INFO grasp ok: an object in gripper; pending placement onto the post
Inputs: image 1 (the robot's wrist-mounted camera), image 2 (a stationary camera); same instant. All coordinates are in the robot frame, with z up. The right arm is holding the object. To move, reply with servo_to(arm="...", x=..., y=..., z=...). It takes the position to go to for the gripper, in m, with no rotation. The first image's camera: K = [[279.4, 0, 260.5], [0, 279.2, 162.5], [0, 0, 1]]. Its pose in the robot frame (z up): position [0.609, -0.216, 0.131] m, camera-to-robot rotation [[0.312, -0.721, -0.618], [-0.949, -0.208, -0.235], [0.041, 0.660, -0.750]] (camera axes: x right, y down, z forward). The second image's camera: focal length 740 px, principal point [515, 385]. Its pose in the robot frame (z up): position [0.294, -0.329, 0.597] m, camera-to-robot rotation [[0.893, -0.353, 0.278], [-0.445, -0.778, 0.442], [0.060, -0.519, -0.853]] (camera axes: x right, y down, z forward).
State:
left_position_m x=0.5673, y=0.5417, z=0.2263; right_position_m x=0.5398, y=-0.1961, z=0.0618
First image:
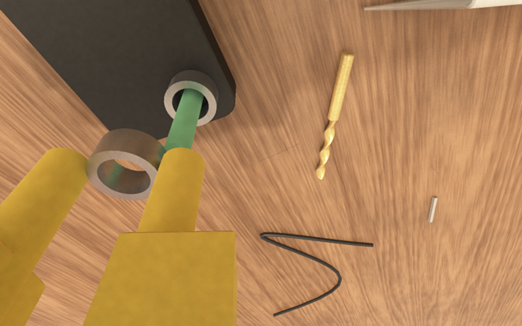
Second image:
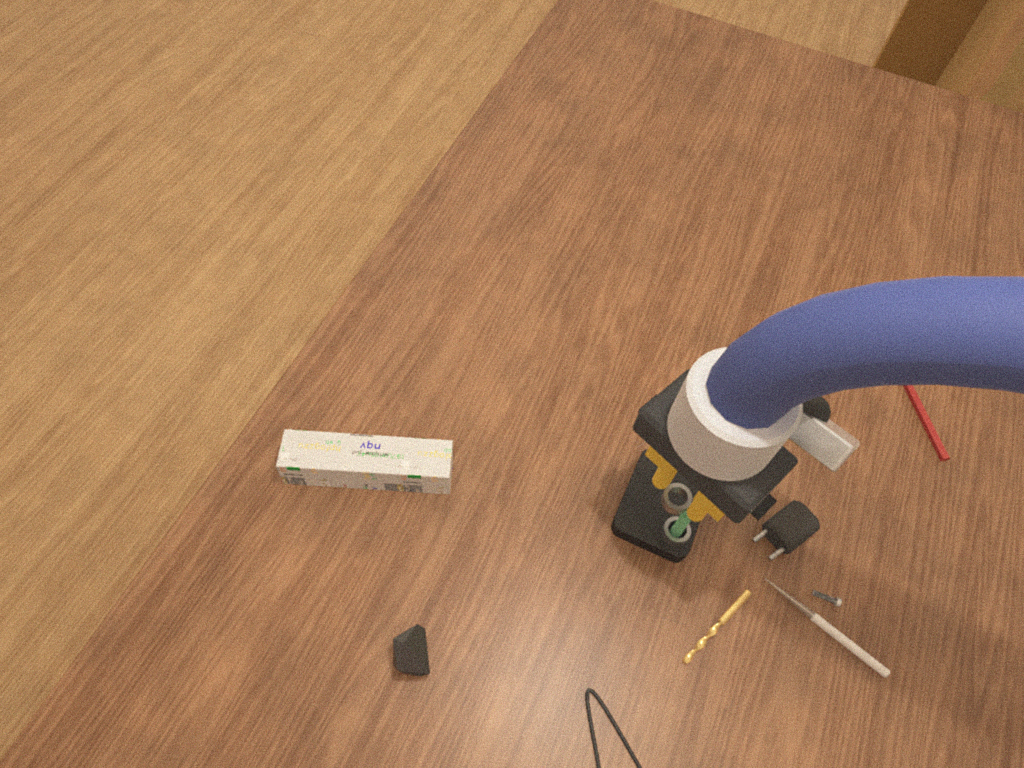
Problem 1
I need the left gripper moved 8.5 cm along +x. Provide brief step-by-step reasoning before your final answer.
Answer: Now at x=0.5673, y=0.5417, z=0.2263
Move by x=0.0850, y=0.0000, z=0.0000
x: 0.5673 + 0.0850 = 0.6523
y: 0.5417 + 0.0000 = 0.5417
z: 0.2263 + 0.0000 = 0.2263
So: servo_to(arm="left", x=0.6523, y=0.5417, z=0.2263)
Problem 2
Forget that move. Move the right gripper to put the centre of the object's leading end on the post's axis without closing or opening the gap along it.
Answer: servo_to(arm="right", x=0.5438, y=-0.2096, z=0.0618)
